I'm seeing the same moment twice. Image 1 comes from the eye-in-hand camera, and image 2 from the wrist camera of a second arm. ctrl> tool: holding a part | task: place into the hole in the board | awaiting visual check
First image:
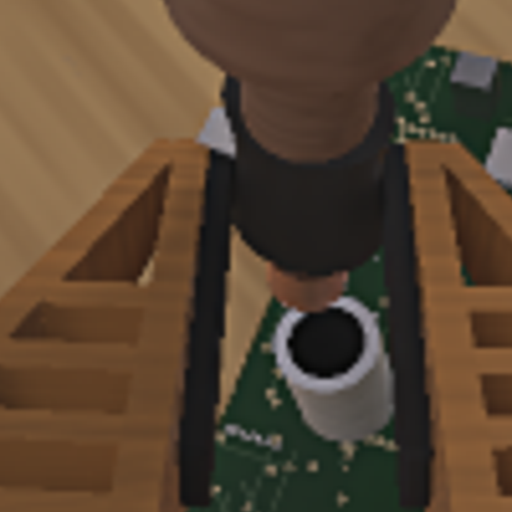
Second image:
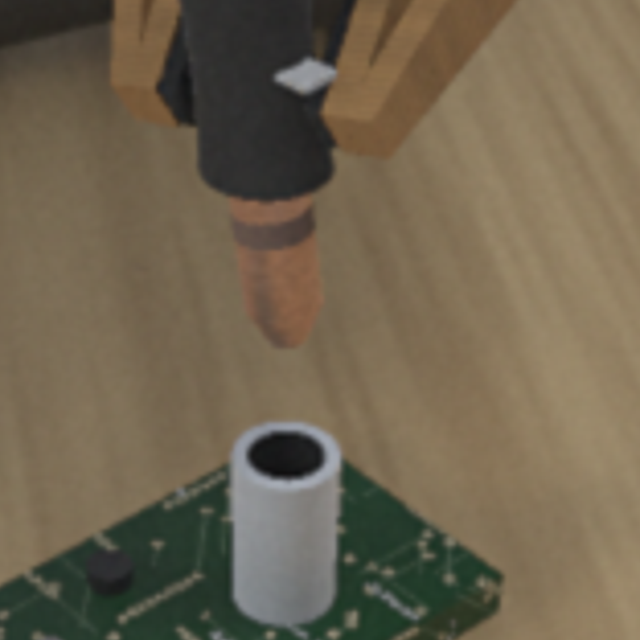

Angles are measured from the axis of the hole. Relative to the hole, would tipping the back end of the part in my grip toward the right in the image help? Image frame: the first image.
No
